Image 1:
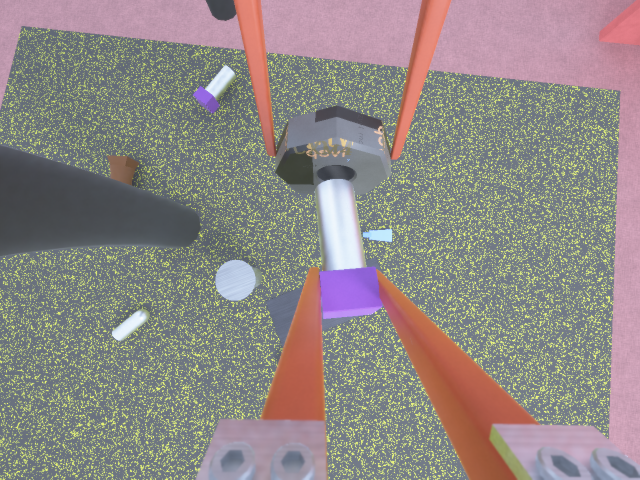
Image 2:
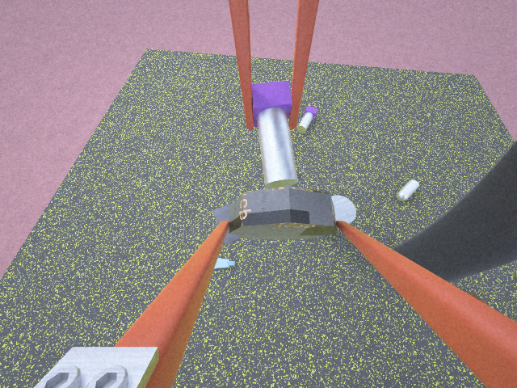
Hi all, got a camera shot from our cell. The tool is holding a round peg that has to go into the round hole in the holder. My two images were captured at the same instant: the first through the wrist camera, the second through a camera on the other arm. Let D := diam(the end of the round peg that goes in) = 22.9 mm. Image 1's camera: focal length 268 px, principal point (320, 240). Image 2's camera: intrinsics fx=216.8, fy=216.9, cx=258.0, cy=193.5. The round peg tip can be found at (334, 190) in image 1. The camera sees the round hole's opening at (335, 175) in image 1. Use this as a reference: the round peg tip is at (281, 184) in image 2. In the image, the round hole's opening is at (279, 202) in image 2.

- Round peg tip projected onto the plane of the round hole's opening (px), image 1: (334, 171)
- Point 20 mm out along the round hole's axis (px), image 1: (335, 206)
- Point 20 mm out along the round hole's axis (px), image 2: (278, 176)

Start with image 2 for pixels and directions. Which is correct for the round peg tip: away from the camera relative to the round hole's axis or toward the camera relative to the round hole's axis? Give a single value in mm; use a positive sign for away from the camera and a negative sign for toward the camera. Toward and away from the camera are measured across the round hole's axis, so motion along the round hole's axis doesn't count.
-5

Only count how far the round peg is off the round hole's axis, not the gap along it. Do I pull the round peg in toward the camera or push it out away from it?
Push it out away from the camera, 5 mm.
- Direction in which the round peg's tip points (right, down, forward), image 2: [0.12, 0.97, -0.20]

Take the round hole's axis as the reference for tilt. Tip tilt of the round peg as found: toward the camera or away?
As found, the tip is tilted 8.1° away from the camera.

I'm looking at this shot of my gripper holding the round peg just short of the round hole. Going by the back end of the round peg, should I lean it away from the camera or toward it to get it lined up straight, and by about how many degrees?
Away from the camera, 8.1°
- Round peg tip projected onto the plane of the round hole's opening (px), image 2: (282, 200)
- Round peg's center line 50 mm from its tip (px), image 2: (272, 118)
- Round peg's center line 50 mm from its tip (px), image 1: (344, 272)
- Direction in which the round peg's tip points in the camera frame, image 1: [-0.09, -0.92, 0.38]
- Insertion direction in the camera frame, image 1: [0.03, -0.97, 0.26]

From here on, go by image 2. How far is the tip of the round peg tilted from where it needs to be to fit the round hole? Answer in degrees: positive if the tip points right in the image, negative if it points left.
+5.8°

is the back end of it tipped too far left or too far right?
left

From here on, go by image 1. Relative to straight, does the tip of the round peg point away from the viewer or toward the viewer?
away

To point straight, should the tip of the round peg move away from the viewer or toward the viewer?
toward
